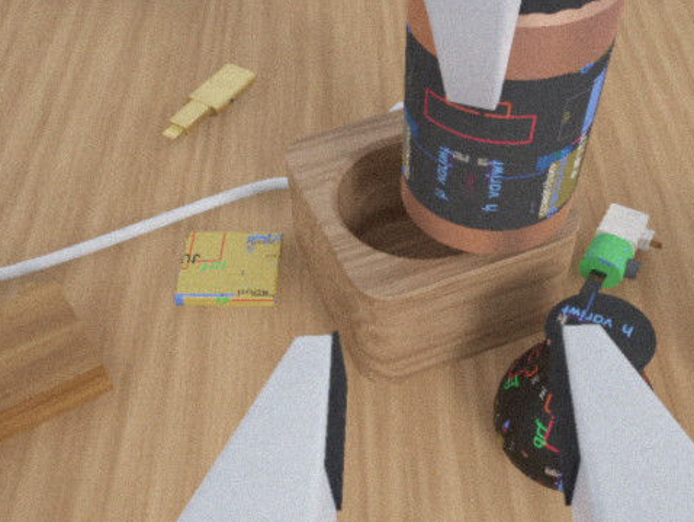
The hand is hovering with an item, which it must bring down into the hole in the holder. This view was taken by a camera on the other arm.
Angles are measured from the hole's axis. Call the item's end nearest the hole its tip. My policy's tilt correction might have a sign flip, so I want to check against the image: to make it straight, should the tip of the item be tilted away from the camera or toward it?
The tip should be tilted toward the camera.
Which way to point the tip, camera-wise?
Toward the camera.
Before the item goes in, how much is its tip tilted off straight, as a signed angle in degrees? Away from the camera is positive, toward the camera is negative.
+2.6°
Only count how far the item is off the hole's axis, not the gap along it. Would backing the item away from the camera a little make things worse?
No
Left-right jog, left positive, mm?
21.0 mm
